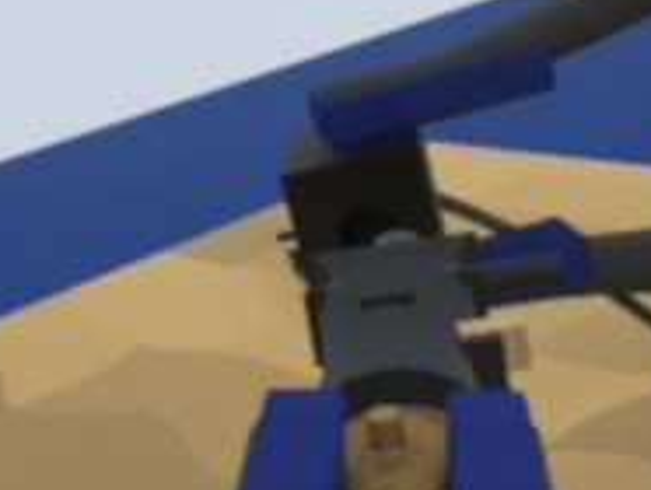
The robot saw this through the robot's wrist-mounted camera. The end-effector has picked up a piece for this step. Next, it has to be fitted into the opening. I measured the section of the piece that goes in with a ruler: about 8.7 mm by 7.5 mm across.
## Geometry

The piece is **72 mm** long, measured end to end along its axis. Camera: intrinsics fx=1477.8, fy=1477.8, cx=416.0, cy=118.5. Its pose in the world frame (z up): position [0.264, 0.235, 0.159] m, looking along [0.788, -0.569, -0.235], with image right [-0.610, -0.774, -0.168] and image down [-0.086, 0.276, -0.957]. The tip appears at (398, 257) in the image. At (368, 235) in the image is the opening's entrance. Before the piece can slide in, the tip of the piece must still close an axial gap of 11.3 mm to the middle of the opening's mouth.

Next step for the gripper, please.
Twist the piece 4° anticlockwise, as seen from its rear end. Shift the piece 4.2 mm to the left and 0.7 mm further from the camera. Then slide it straight in.
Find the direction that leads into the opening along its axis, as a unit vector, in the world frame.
[0.80, -0.60, -0.02]
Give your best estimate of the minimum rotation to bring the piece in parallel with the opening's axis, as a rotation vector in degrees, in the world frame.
[0, 0, 0]
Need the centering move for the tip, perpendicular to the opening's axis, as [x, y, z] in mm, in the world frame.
[2.5, 3.3, 0.2]
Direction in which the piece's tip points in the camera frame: [-0.01, -0.22, 0.98]
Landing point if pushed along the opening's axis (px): (398, 231)
